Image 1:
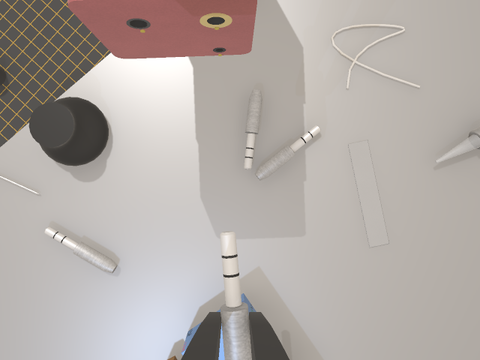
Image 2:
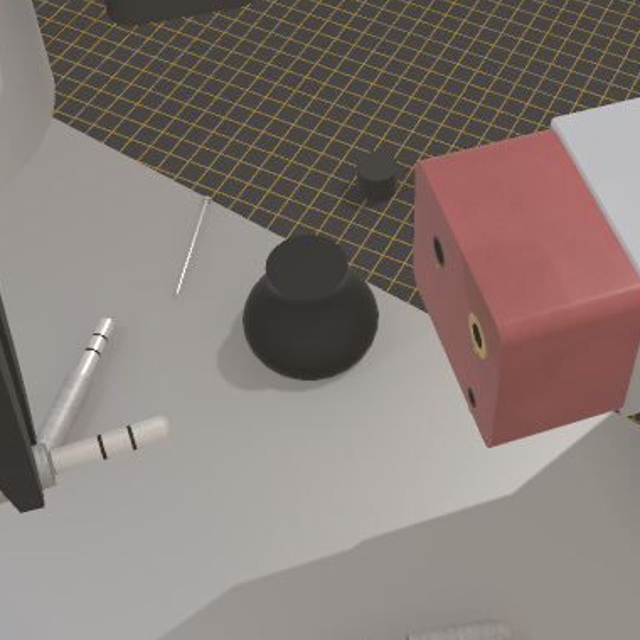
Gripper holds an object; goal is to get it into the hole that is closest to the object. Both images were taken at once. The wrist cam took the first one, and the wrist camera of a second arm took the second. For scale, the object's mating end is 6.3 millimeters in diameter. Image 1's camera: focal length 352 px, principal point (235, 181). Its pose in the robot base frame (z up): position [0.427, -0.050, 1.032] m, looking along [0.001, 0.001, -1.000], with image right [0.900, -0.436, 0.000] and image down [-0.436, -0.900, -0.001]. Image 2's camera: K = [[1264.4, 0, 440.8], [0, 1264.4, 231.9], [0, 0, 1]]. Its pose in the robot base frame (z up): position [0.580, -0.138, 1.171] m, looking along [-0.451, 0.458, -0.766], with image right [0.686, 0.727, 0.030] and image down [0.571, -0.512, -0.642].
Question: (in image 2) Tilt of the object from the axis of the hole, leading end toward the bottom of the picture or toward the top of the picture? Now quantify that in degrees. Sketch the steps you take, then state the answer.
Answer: Leading end at (168, 425)
30 mm back along its center line: (50, 463)
If it were straight, that would be at (49, 459)
The difference has a component of 4.9 px toward the bottom of the picture
At about 4.05 px/mm, that's 4.9 / 4.05 = 1.2 mm
Its tail end leans asin(1.2 / 30) = 2° that way, so its leading end points toward the top of the picture
Answer: 2° up
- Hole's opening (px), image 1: (215, 20)
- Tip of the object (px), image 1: (227, 231)
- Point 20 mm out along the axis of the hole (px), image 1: (217, 70)
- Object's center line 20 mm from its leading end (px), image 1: (231, 281)
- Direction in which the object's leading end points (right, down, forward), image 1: [-0.09, -1.00, 0.00]
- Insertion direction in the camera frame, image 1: [-0.04, -1.00, 0.00]
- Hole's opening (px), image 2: (477, 335)
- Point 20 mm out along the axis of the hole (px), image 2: (407, 355)
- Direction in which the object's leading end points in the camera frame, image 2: [0.92, -0.27, 0.27]
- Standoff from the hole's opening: 84.5 mm
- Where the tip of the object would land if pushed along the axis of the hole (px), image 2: (479, 339)
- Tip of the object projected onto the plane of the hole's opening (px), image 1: (219, 20)
